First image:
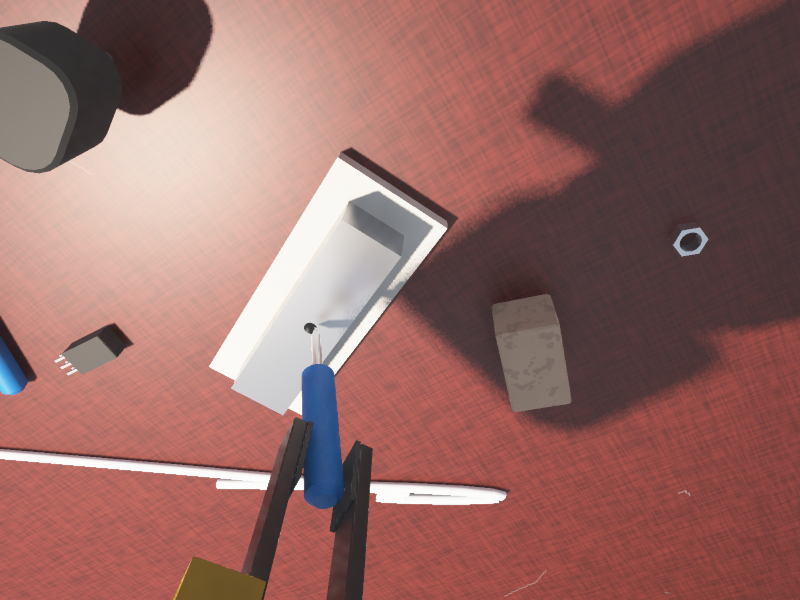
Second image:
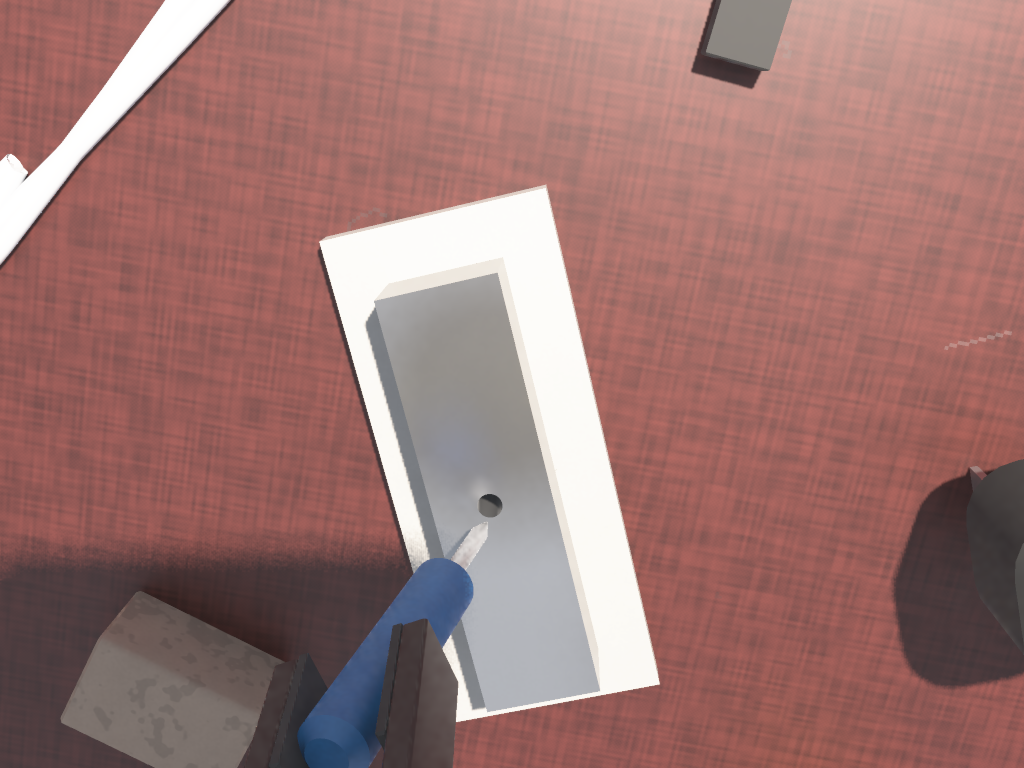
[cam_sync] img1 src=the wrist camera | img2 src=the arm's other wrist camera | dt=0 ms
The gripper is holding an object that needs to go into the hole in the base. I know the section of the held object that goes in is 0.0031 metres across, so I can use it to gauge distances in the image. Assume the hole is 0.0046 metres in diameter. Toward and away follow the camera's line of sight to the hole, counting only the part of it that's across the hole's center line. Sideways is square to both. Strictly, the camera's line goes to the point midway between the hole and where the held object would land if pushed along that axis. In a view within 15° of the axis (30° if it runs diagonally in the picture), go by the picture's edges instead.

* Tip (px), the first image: (315, 327)
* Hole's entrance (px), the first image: (310, 328)
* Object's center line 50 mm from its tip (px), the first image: (321, 445)
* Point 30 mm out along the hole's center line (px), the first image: (290, 383)
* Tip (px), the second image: (486, 522)
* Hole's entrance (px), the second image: (489, 505)
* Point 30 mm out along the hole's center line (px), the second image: (476, 578)
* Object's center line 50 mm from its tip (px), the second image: (379, 680)
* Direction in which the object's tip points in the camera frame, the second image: [0.28, -0.33, 0.90]
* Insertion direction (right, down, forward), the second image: [0.05, -0.27, 0.96]
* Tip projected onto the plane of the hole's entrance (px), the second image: (487, 518)
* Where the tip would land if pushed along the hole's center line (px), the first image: (316, 325)
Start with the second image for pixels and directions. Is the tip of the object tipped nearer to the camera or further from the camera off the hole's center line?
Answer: Nearer
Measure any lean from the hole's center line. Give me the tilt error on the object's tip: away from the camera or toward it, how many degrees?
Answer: Toward the camera, 7°
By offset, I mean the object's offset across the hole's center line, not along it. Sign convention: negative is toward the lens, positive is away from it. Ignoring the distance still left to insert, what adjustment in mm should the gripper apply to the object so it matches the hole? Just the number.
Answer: -2.6
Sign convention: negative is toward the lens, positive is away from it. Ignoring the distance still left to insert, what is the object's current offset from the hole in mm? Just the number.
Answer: 2.6
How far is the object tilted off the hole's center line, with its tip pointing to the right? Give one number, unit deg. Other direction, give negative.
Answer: +12
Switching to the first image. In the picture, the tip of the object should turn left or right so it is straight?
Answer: right
